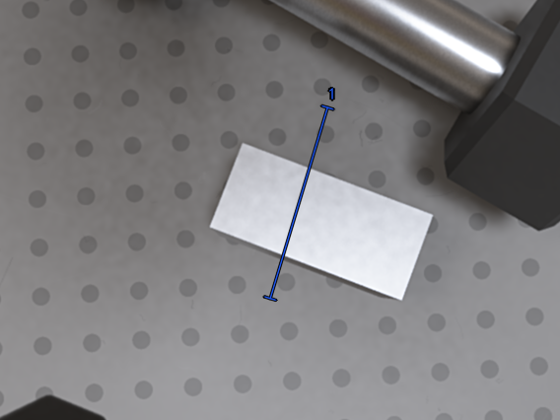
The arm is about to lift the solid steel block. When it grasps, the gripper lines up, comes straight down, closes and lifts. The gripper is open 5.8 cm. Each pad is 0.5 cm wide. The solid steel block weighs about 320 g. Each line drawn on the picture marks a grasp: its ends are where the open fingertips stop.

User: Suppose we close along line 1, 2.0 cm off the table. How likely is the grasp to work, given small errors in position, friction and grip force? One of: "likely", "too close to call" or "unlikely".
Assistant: likely
